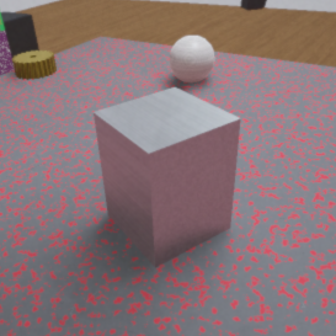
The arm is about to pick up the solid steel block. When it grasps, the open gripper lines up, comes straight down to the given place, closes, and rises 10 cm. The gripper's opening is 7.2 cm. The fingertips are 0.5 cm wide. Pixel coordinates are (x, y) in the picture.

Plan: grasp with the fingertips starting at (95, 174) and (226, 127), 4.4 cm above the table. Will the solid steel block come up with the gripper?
Yes.
